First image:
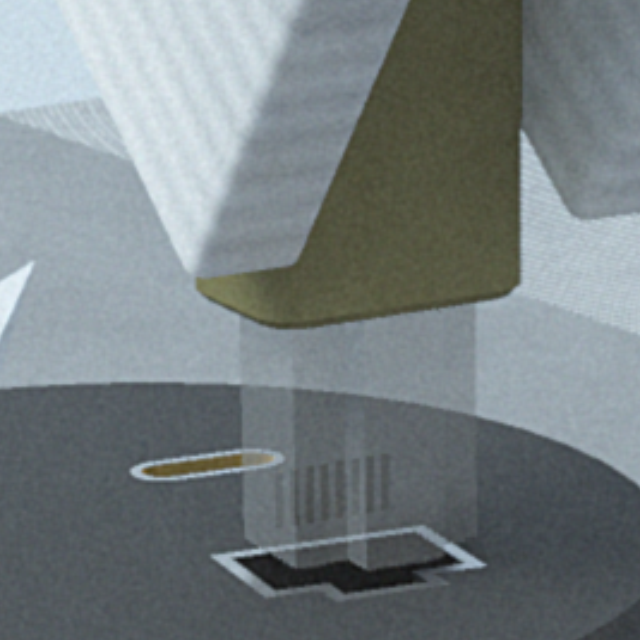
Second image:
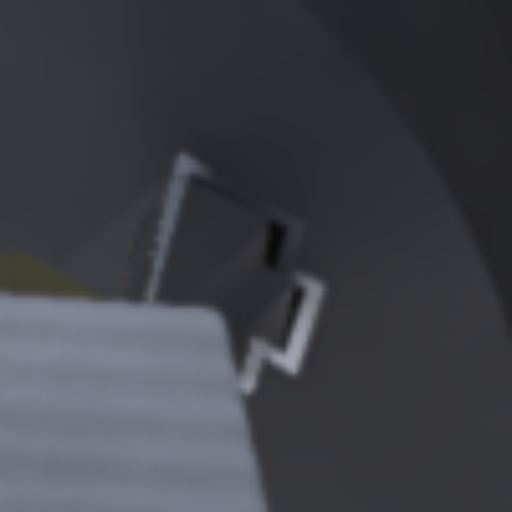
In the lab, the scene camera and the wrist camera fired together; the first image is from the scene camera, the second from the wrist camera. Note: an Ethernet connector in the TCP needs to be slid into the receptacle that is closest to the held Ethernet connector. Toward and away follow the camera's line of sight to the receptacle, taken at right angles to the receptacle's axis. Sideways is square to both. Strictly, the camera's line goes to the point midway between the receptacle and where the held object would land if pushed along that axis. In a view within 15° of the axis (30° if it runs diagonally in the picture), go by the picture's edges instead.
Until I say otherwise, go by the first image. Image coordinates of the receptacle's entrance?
(346, 561)
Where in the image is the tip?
(359, 541)
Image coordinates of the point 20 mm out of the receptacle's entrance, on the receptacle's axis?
(342, 231)
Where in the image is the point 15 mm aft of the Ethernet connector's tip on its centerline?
(356, 294)
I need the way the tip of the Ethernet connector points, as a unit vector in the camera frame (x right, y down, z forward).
[0.08, 0.95, 0.30]
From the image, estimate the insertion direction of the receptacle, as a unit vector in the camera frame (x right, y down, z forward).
[0.08, 0.95, 0.30]
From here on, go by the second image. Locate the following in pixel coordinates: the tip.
(208, 270)
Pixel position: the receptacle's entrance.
(215, 274)
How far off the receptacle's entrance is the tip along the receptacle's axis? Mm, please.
1.1 mm
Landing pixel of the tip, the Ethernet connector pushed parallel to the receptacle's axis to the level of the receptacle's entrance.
(217, 262)
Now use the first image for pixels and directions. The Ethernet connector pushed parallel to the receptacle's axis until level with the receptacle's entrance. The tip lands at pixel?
(359, 558)
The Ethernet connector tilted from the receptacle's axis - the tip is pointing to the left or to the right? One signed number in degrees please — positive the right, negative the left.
0
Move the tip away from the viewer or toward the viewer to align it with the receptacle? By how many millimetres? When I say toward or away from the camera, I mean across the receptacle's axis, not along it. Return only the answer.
0.5 mm toward
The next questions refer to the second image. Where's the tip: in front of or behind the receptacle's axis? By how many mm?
0.8 mm in front
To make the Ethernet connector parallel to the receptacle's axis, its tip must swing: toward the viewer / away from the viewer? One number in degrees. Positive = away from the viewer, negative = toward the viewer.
0
